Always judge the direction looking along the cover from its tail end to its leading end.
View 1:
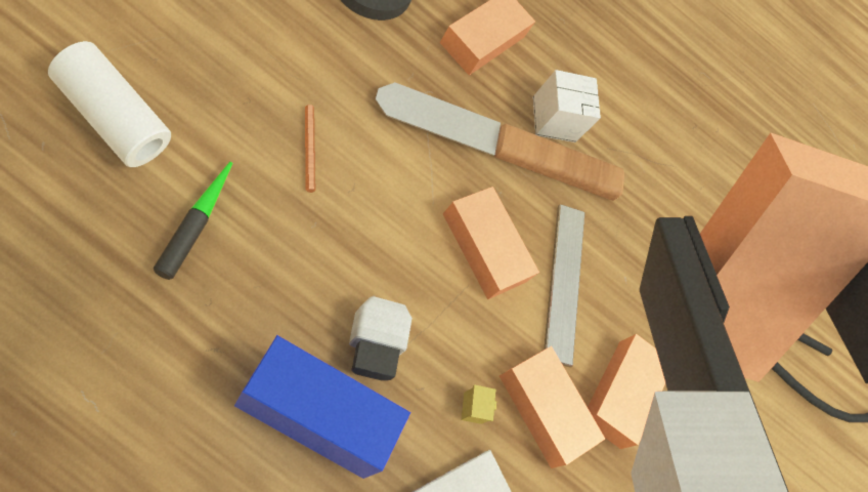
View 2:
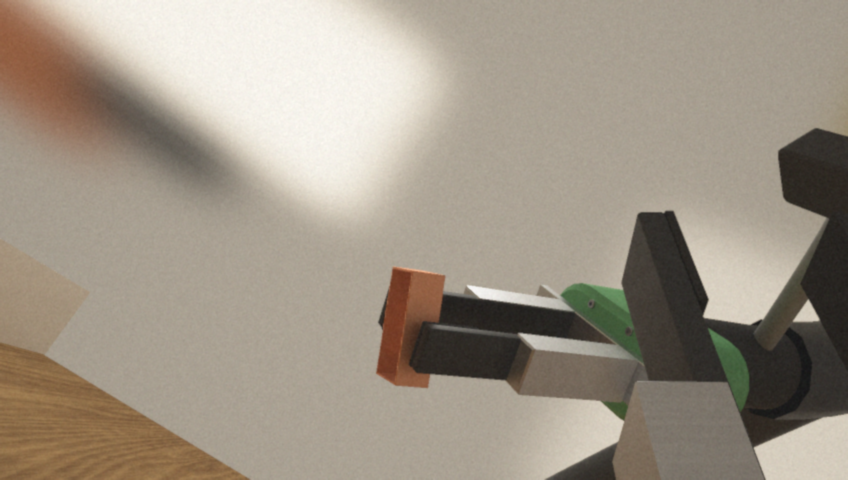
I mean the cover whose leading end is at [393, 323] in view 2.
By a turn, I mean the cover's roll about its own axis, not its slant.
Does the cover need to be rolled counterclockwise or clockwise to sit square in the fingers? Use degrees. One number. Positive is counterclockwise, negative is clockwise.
18
